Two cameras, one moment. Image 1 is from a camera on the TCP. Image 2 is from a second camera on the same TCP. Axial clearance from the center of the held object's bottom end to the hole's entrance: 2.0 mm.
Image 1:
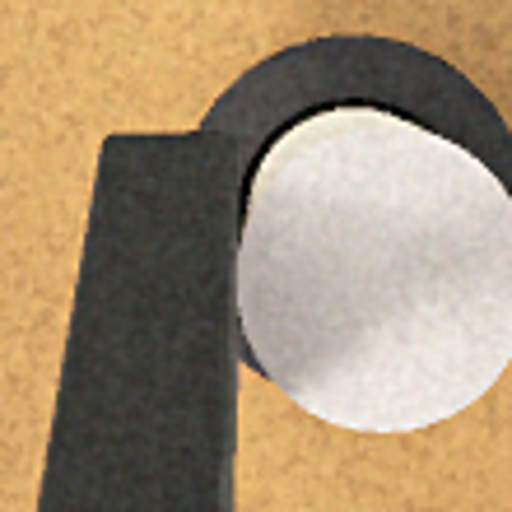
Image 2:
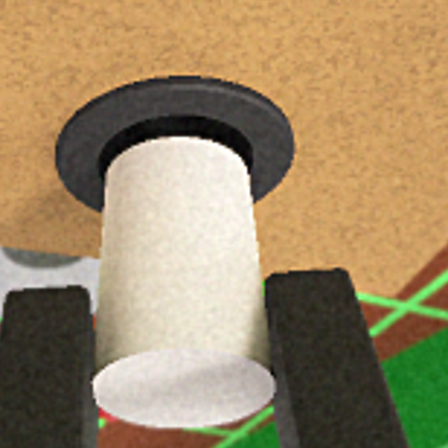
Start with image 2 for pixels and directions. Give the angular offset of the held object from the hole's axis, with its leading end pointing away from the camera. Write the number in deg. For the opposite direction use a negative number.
0

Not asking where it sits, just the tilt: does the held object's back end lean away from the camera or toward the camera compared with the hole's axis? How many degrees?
0 deg

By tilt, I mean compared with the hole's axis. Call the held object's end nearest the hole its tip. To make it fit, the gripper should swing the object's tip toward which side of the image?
Left

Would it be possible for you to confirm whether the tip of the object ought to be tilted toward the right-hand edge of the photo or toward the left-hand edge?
It ought to be tilted toward the left-hand edge.
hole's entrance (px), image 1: x=353, y=217
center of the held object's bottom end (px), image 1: x=354, y=217
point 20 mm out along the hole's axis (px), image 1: x=364, y=262
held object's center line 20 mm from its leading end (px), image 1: x=379, y=266
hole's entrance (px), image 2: x=175, y=163
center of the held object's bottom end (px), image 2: x=176, y=180
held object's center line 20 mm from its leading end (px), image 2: x=181, y=352
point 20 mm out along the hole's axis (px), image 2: x=188, y=331
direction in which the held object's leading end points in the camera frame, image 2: [-0.01, -0.75, 0.66]
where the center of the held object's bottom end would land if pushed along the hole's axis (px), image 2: x=175, y=164
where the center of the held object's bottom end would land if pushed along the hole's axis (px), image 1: x=353, y=213
